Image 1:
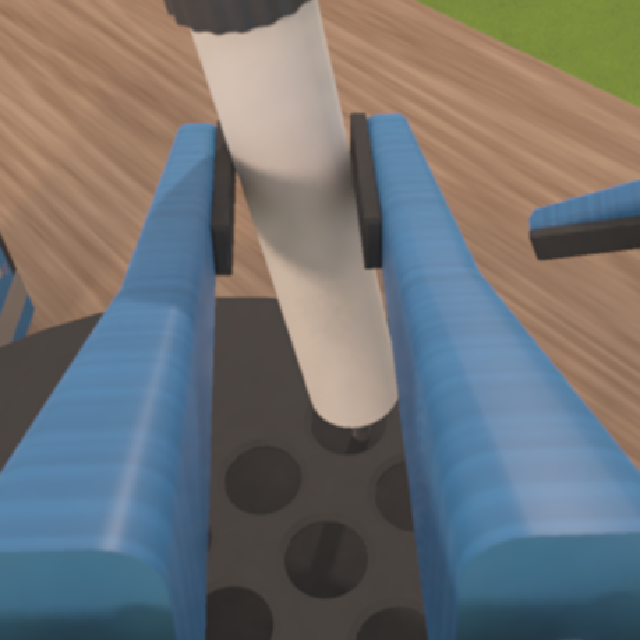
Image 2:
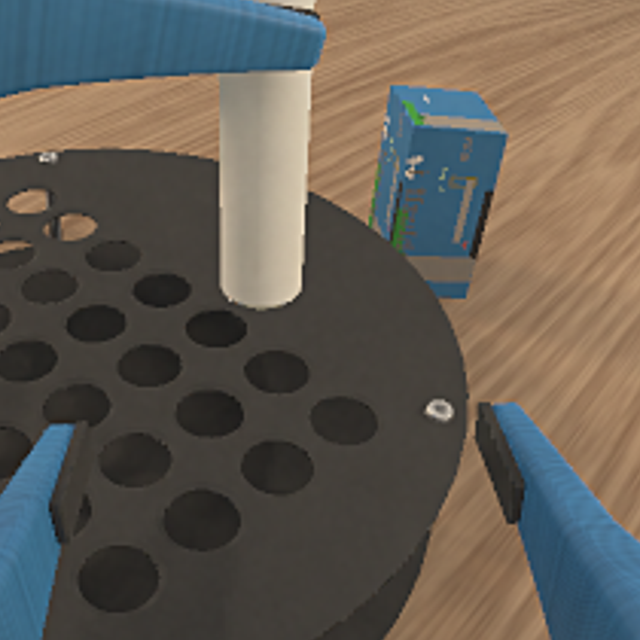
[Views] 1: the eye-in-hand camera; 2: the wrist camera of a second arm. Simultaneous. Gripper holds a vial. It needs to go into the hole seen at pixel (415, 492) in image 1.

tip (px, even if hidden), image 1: (355, 391)
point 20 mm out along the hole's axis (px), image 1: (410, 437)
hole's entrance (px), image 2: (277, 464)
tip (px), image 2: (261, 288)
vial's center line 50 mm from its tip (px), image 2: (265, 42)
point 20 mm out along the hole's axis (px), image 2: (285, 400)
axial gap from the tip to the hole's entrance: 4.28 cm
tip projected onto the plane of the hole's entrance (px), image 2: (249, 437)
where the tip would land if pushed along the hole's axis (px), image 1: (373, 517)
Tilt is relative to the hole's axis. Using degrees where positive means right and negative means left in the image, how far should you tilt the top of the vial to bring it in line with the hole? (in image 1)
4°
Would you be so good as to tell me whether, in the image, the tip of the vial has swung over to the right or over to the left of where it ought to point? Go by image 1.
It has swung 4° over to the right.
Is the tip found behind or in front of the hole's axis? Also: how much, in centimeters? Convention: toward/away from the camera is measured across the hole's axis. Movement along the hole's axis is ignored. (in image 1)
in front, 0.48 cm
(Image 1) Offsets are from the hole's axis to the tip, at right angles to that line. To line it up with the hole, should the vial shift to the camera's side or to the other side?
the other side
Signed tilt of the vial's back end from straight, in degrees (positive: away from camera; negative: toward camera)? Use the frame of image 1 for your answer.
-2°
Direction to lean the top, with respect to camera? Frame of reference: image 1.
Away from the camera.
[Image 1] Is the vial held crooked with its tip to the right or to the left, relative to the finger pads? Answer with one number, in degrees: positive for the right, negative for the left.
9
